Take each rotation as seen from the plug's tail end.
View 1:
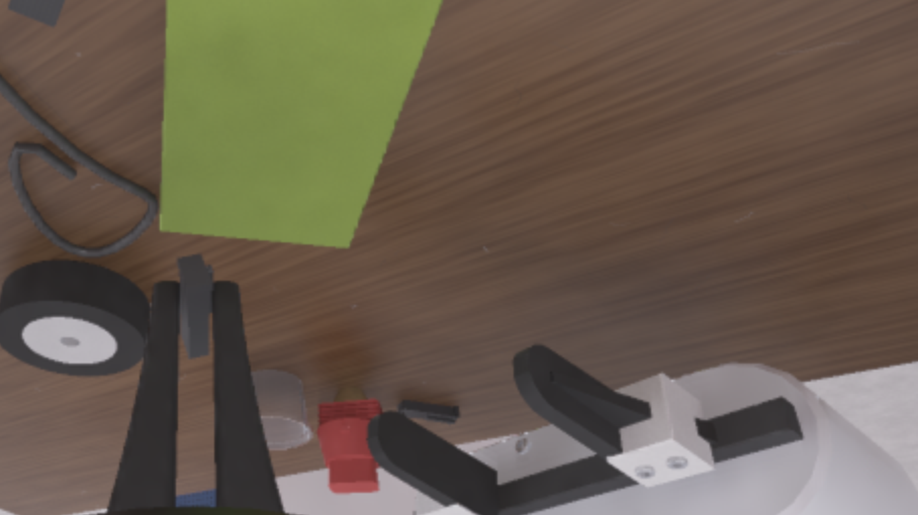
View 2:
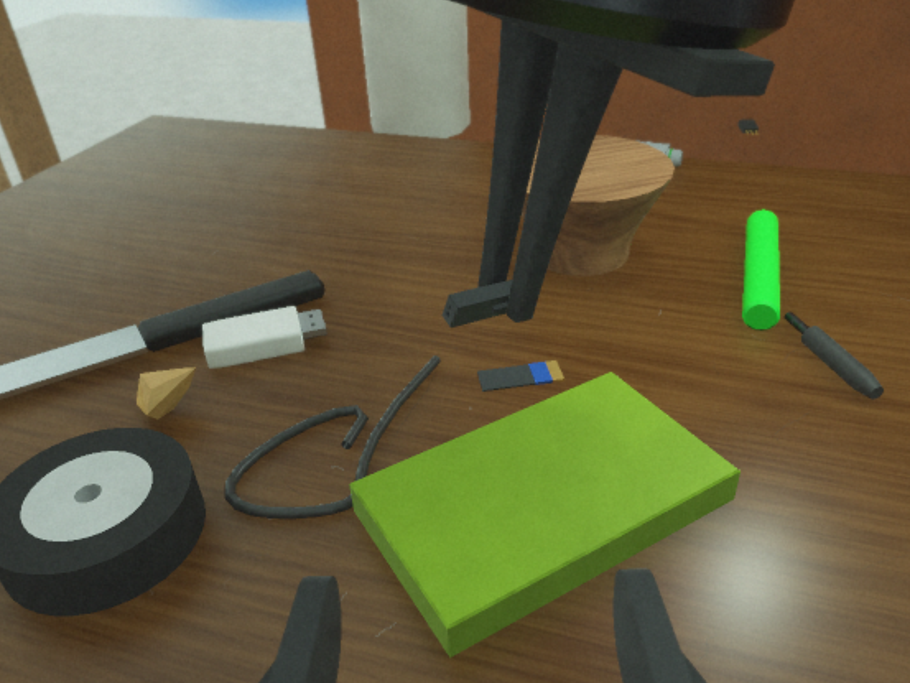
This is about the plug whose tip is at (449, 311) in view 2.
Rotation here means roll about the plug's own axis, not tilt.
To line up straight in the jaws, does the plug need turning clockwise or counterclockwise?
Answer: Clockwise
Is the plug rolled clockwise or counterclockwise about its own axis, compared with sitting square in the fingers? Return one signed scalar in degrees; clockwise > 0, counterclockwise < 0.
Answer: -15
